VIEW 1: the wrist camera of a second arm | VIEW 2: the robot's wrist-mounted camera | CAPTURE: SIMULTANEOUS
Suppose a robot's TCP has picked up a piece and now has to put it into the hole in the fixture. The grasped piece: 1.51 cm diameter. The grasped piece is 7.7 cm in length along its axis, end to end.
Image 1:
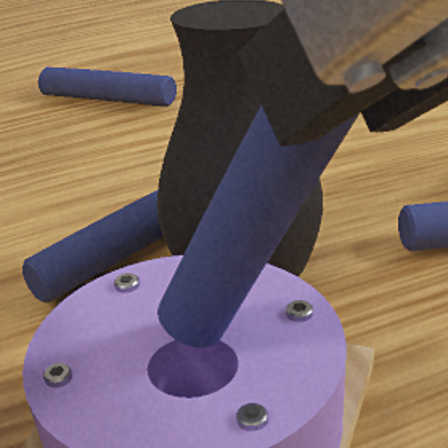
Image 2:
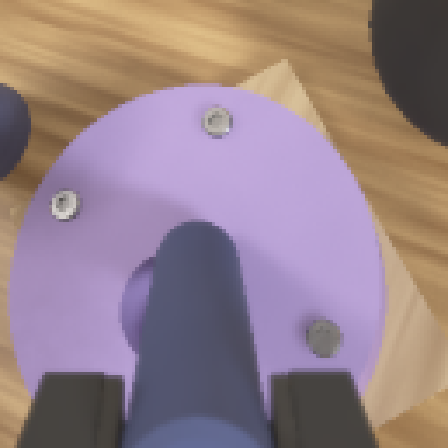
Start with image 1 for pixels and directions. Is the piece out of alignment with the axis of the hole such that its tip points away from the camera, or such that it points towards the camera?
away

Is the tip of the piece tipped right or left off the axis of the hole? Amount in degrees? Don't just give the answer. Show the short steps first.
Tip at (189, 323)
30 mm back along its center line: (245, 221)
If it were straight, that would be at (174, 199)
The difference has a component of 67.3 px right
At about 5.28 px/mm, that's 67.3 / 5.28 = 12.7 mm
Its tail end leans asin(12.7 / 30) = 25° that way, so its tip points left
So: 25° left

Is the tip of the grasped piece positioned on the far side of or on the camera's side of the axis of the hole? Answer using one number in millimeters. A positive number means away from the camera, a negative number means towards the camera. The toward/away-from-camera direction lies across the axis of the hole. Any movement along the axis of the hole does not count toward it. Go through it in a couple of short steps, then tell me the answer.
Image 1: tip at (189, 323), hole at (192, 365)
Image 2: tip at (197, 261), hole at (170, 307)
Let g be the gap along the axis, d the offset away from image 1's camera, and s the offset to the right in image 1
s ≈ 0.4 mm
In image 1 it looks 9.0 mm out along the axis: 0.75 g + 0.66 d = 9.0
In image 2 it looks -8.6 mm across the axis (down is positive): -0.95 d + 0.3 s = -8.6
Solving: g = 3.9 mm, d = 9.2 mm
So: 9.2
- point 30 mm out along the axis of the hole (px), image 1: (176, 242)
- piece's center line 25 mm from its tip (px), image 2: (197, 310)
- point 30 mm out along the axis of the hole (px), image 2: (116, 286)
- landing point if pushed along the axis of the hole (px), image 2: (202, 265)
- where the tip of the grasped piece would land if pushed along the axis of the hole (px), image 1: (190, 337)

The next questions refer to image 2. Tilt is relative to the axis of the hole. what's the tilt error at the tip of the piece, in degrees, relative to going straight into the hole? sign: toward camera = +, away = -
-23°
